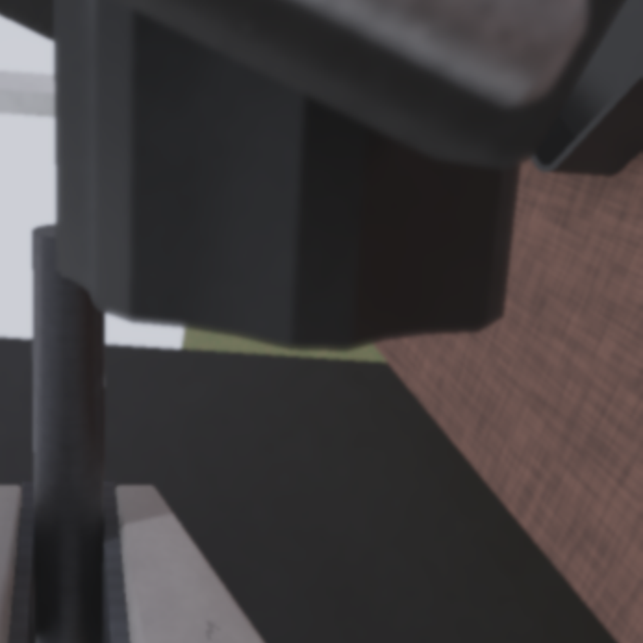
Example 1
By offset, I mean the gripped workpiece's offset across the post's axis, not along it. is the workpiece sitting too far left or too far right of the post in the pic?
too far right
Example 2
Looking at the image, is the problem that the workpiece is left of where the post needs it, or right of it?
It's right of it.
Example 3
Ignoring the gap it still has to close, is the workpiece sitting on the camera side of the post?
Yes
